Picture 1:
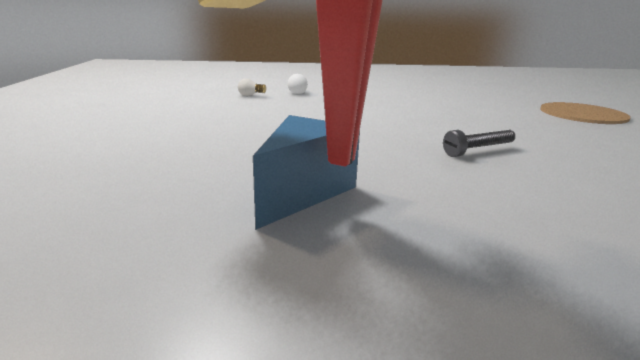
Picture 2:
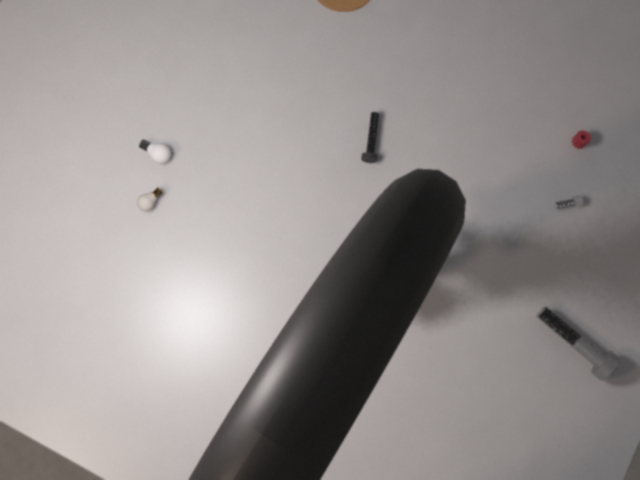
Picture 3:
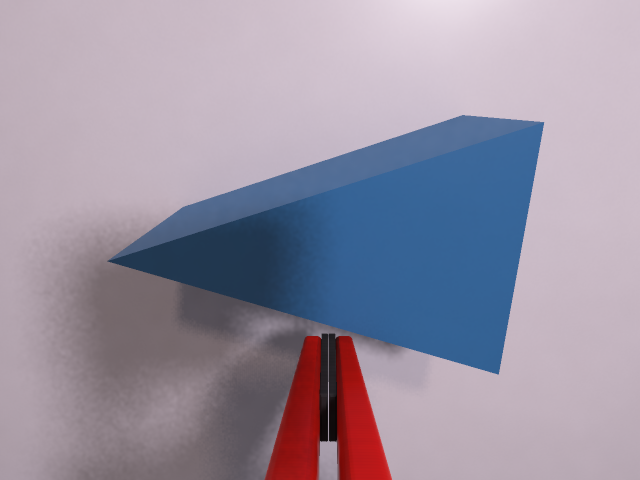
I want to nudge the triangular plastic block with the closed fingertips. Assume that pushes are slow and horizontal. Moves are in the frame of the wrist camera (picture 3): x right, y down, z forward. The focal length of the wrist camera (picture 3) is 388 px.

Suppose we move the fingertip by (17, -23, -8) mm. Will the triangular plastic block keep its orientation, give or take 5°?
No.
